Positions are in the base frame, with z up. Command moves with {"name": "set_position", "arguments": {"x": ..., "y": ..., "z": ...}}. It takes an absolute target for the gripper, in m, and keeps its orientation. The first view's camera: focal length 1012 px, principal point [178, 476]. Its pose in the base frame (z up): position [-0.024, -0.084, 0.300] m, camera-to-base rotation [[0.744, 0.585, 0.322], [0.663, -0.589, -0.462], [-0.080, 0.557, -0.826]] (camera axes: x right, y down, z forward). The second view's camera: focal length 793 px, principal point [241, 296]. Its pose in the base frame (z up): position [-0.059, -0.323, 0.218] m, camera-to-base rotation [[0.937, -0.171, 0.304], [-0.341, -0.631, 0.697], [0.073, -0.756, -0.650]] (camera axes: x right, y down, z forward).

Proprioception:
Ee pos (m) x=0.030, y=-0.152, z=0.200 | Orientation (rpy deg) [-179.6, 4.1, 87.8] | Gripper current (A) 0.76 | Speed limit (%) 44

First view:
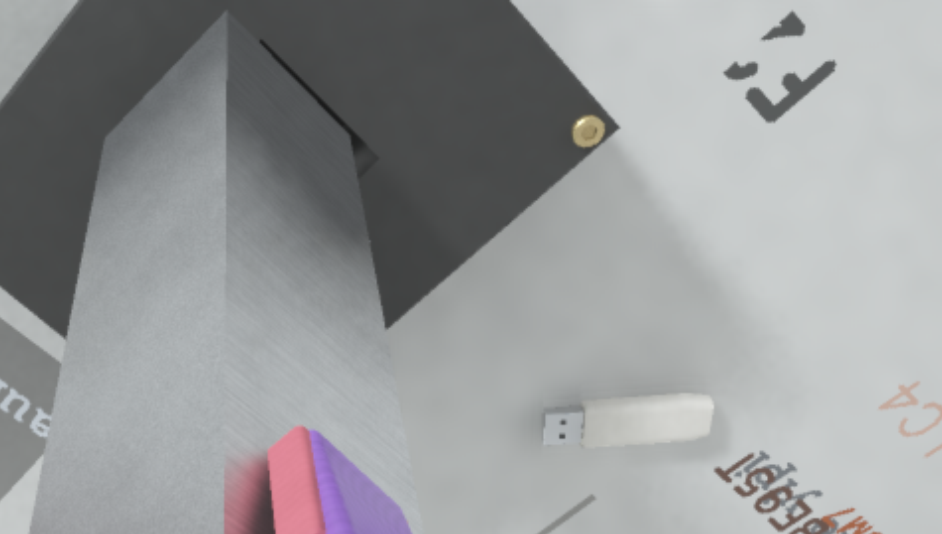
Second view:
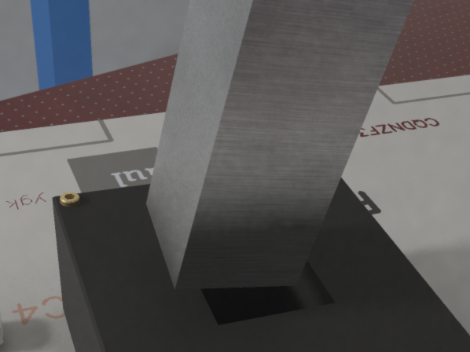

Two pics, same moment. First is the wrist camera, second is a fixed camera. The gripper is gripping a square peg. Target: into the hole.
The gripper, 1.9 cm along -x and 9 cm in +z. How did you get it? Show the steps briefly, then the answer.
Now at x=0.030, y=-0.152, z=0.200
Move by x=-0.019, y=0.000, z=0.090
x: 0.030 - 0.019 = 0.011
y: -0.152 + 0.000 = -0.152
z: 0.200 + 0.090 = 0.290
Answer: {"name": "set_position", "arguments": {"x": 0.011, "y": -0.152, "z": 0.290}}
